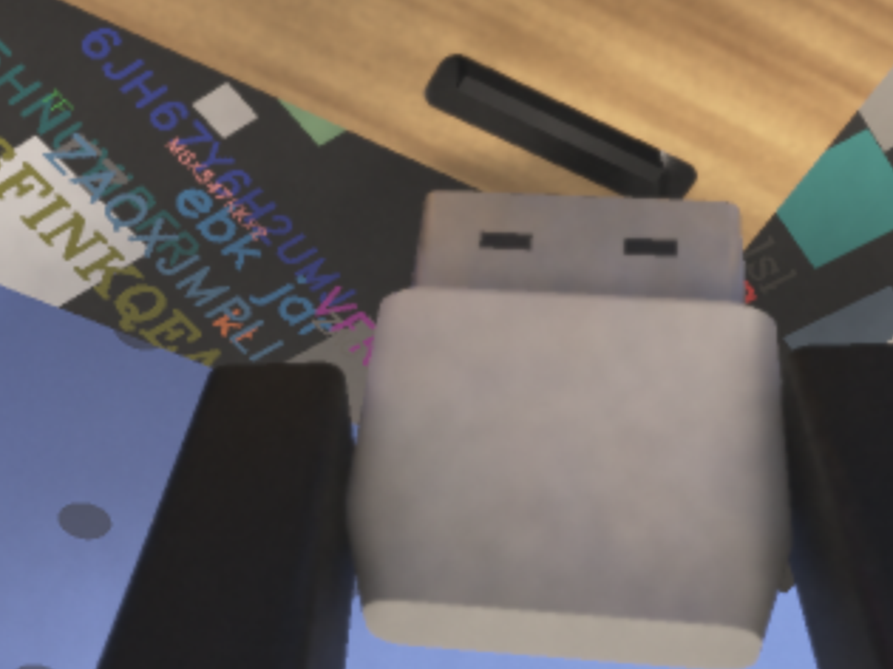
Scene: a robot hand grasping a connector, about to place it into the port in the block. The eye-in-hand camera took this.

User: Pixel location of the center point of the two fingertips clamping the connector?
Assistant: (564,437)
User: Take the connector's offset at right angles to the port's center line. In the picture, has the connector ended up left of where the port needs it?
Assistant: No
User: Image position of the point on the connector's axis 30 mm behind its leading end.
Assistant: (559,615)
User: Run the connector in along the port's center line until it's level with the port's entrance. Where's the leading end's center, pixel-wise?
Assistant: (572,150)
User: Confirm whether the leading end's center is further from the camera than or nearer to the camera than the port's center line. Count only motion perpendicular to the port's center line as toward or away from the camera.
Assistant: further
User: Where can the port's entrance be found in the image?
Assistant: (563,136)
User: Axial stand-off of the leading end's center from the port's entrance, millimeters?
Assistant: 9.0 mm
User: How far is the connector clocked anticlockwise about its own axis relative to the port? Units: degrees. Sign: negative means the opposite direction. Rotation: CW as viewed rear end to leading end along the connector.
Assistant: 31
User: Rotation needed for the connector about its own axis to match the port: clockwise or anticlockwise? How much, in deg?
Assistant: clockwise, 31°
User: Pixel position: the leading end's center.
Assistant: (580,214)
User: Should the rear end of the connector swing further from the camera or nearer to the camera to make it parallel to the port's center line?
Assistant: nearer
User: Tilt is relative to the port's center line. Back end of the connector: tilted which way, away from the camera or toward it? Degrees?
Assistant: Away from the camera, 16°
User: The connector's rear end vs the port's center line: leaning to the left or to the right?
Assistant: left
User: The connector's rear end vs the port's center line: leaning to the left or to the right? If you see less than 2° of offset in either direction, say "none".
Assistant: left
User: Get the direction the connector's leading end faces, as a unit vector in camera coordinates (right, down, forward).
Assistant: [0.10, -0.72, 0.69]
